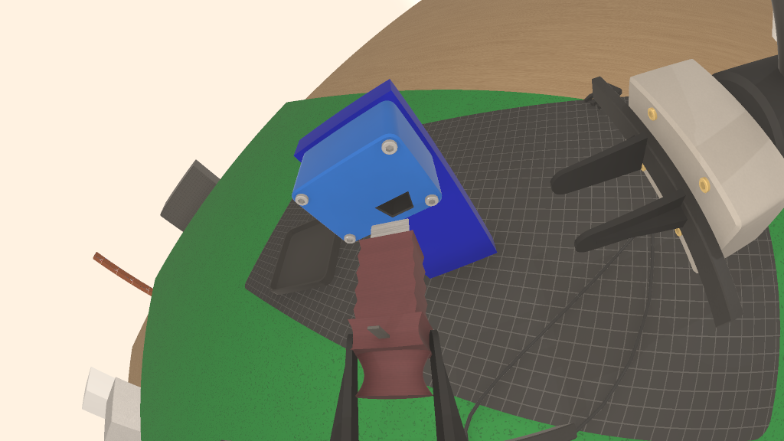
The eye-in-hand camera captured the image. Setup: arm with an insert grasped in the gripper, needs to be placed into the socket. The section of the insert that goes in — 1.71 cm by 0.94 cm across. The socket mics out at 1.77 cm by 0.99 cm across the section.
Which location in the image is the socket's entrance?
(397, 206)
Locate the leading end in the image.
(392, 228)
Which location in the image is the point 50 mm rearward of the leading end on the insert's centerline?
(393, 337)
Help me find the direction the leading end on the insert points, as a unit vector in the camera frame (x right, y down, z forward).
[0.01, -0.76, 0.65]
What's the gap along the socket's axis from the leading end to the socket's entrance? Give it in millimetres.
18.2 mm
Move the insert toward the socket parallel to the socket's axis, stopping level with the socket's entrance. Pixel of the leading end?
(391, 199)
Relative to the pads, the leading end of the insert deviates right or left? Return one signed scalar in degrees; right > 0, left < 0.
3
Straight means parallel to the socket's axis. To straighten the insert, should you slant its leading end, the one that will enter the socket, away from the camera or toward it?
away
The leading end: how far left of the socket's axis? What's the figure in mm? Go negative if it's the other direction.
2.8
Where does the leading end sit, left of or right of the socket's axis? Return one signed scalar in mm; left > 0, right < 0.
2.8
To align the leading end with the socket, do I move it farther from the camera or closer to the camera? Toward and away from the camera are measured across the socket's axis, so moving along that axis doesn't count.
farther
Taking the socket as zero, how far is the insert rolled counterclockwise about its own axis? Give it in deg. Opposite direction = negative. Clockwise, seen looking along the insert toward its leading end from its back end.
-15
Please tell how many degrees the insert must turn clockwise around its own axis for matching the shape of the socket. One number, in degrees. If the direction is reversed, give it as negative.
-15
